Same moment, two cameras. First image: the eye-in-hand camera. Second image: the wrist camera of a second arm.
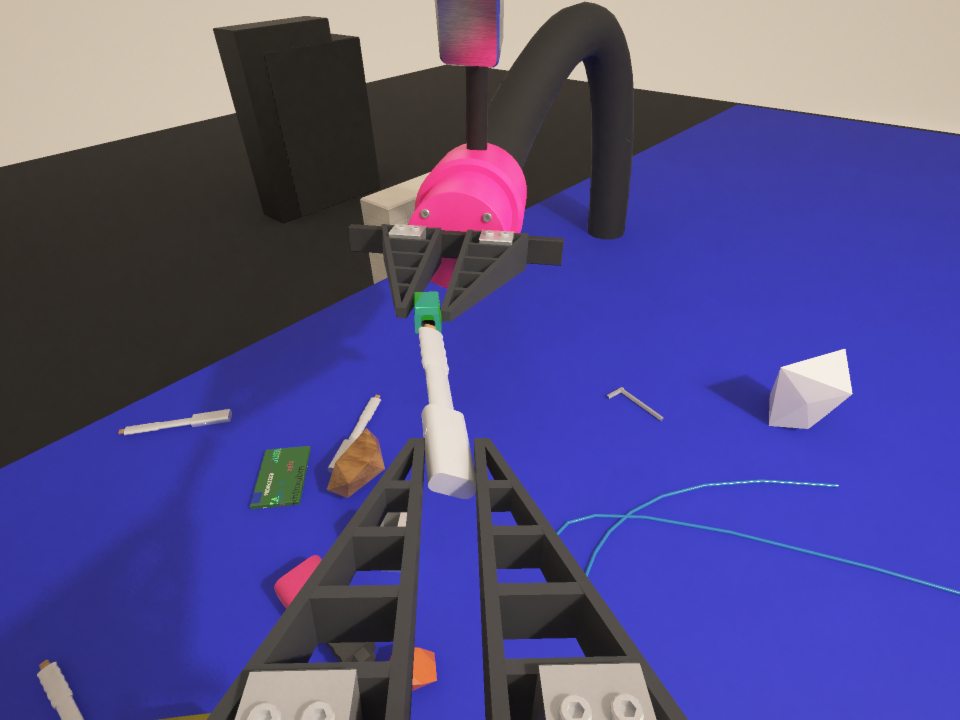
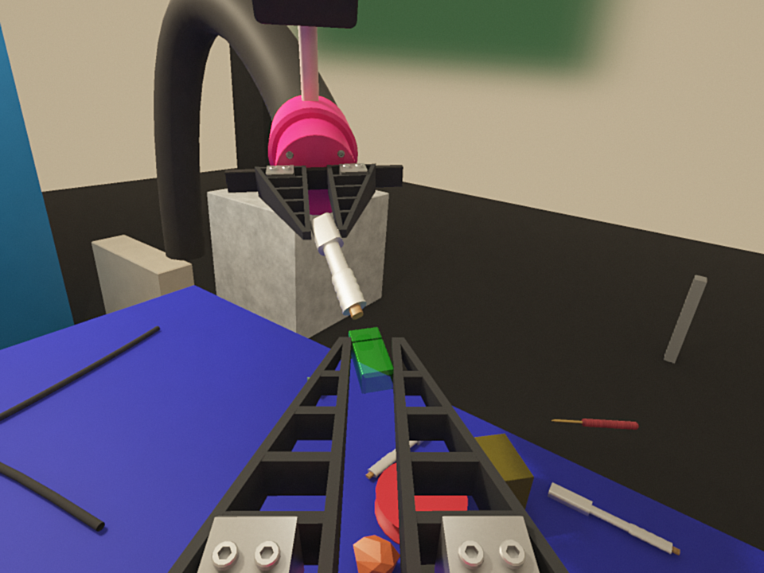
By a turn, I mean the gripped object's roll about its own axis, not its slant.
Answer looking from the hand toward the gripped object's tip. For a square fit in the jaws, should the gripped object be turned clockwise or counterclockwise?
counterclockwise
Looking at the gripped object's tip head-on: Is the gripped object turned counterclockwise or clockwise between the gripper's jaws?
counterclockwise
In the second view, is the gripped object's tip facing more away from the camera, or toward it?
toward
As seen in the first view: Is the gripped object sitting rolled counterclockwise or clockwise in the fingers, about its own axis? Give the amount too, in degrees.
clockwise, 24 degrees
